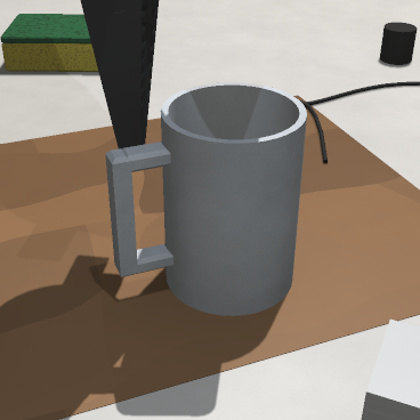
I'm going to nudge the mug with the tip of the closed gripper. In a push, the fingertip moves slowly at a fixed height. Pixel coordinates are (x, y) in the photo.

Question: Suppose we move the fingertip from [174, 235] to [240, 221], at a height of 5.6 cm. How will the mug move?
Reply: It slides, and turns counterclockwise by about 35° (seen from above).
